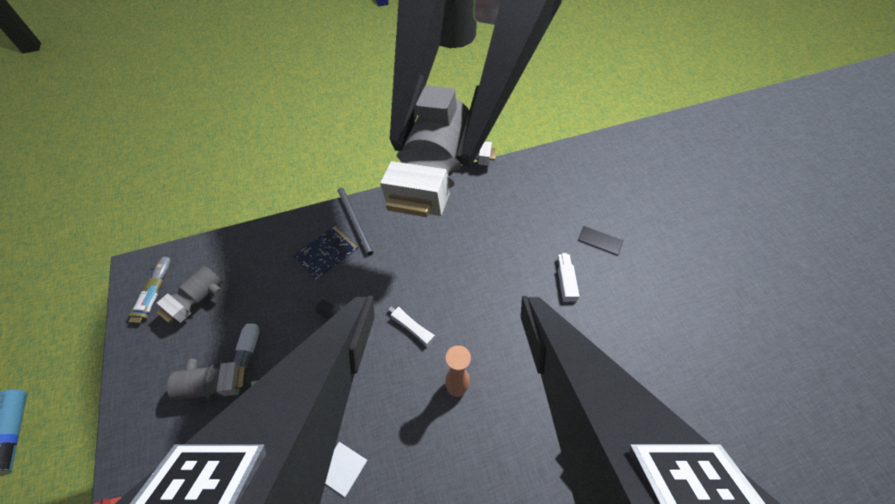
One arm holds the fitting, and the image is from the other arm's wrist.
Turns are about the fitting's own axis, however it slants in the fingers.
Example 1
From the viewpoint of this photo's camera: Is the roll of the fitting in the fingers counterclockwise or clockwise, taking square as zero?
counterclockwise
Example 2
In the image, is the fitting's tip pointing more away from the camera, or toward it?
toward
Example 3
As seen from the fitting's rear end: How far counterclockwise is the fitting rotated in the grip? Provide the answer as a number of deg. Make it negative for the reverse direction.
-5
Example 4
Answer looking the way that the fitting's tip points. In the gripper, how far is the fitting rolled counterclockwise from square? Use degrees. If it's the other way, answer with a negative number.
-5
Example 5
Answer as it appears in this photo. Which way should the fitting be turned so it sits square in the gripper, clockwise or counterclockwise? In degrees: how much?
5° clockwise
